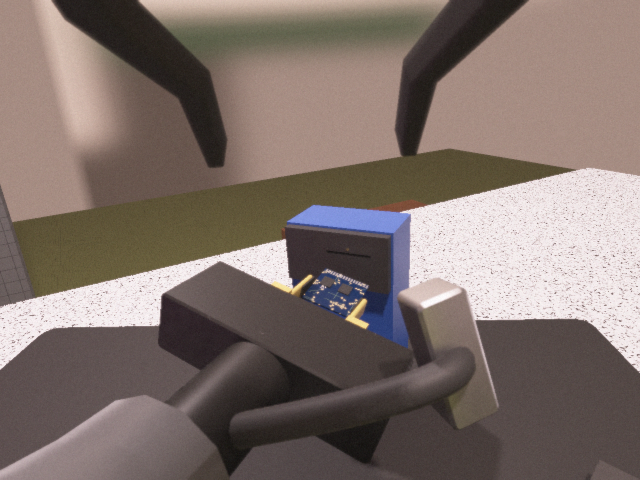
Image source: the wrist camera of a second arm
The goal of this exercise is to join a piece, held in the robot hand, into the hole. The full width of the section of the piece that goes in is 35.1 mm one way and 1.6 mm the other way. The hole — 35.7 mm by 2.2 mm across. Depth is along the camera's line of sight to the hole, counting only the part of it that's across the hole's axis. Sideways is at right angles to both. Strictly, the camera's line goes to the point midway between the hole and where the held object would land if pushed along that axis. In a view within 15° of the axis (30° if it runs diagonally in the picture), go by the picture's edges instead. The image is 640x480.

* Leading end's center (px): (346, 277)
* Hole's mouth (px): (347, 254)
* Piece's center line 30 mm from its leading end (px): (330, 300)
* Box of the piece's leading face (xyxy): [325, 268, 369, 287]
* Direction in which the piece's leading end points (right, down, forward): [0.42, -0.45, 0.79]
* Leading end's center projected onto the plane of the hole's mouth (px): (353, 270)
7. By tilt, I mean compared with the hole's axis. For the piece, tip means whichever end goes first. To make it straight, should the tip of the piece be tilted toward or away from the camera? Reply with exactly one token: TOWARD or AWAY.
AWAY
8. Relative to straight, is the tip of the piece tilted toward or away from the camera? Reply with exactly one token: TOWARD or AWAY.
TOWARD
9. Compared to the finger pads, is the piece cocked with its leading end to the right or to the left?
Left
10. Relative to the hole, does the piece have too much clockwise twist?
Yes.
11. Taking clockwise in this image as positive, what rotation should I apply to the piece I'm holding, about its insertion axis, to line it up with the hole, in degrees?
-16°
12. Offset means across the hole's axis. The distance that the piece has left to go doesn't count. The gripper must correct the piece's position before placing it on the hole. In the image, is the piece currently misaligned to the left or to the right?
To the right
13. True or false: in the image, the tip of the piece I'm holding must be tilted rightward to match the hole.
True
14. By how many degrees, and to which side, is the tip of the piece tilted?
5° to the left
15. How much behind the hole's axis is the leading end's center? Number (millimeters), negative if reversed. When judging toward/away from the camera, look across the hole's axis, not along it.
7.3
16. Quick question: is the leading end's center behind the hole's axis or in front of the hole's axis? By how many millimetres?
Behind, 7.3 mm
